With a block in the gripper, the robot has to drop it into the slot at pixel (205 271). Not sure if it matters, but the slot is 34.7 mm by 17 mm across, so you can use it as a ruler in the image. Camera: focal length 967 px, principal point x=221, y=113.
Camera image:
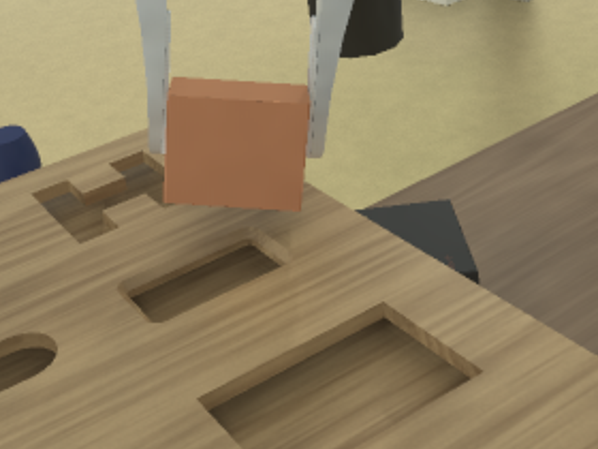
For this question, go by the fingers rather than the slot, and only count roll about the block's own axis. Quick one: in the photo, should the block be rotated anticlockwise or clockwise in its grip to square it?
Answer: It should be rotated anticlockwise in its grip.
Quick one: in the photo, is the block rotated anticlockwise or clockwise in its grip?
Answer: It's rotated clockwise in its grip.
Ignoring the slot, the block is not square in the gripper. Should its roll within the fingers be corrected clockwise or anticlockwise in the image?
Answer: Anticlockwise
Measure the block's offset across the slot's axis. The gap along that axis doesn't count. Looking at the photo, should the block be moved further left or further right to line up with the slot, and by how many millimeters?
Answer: Further left, 9.5 mm
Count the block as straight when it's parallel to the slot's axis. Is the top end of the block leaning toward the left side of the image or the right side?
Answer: Right side
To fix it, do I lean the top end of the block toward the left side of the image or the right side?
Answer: Left side
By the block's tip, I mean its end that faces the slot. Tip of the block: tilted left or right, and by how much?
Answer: Left by 12°
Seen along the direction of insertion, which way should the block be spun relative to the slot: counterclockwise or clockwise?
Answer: It should be spun counterclockwise.
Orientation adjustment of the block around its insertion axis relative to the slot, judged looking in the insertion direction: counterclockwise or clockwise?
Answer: counterclockwise
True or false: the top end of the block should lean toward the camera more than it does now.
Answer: True
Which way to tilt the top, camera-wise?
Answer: Toward the camera.
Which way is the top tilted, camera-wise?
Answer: Away from the camera.
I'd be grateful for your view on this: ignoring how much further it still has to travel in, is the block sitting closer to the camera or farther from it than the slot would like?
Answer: farther
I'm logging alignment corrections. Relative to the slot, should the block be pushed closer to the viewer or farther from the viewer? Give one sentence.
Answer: It should be pushed closer to the viewer.
